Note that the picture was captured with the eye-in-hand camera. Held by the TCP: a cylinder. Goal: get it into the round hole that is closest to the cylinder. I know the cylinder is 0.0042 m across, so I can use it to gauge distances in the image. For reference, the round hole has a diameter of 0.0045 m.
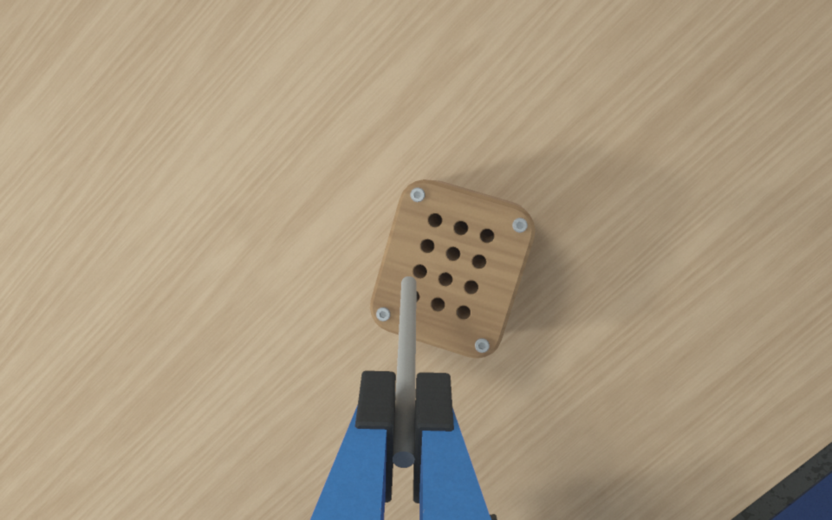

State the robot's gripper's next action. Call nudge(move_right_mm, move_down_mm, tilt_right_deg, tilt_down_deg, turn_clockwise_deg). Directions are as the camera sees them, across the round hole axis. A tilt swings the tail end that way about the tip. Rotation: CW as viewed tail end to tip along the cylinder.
nudge(0.0, 0.0, -7, -20, 0)
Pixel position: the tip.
(408, 282)
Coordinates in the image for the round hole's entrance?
(420, 271)
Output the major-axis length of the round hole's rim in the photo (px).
14
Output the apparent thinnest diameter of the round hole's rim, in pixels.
14
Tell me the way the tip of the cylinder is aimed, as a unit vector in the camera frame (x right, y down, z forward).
[0.01, -0.46, 0.89]
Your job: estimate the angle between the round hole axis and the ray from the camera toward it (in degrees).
10
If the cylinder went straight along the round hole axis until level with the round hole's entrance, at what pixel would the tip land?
(420, 271)
